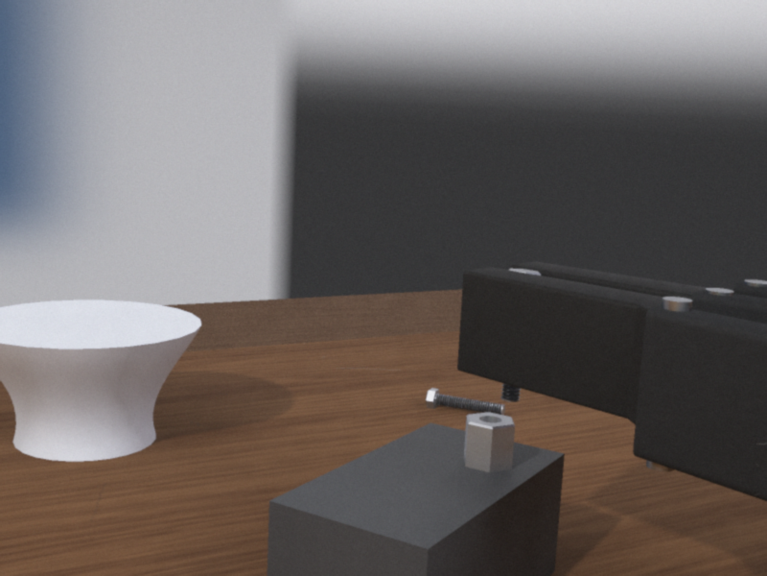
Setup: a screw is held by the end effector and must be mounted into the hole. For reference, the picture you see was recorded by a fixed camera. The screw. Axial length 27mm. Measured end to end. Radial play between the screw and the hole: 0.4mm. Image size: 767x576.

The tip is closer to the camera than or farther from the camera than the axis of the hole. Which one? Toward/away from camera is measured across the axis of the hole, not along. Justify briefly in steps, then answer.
Tip at (509, 399), hole at (490, 419)
Gap along the axis ≈ 5.1 mm
Pushed straight in, it lands at (508, 423)
Its miss has a component of 3.0 px closer to the camera
Scale that way ≈ 1.42 px/mm
Offset = 3.0 / 1.42 = 2.1 mm
Answer: Closer

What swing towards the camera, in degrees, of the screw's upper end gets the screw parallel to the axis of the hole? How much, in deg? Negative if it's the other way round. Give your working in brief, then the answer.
Tip at (509, 399)
20 mm back along its center line: (520, 303)
If it were straight, that would be at (517, 304)
The difference has a component of 1.0 px farther from the camera
At about 0.89 px/mm, that's 1.0 / 0.89 = 1.1 mm
Its upper end leans asin(1.1 / 20) = 3° that way, so its tip points closer to the camera
Answer: 3

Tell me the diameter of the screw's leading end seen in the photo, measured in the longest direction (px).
19

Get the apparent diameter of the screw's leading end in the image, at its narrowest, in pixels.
4

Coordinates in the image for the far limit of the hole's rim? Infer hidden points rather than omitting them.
(490, 416)

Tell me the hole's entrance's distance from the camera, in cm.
21.3 cm

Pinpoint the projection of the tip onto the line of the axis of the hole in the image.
(492, 395)
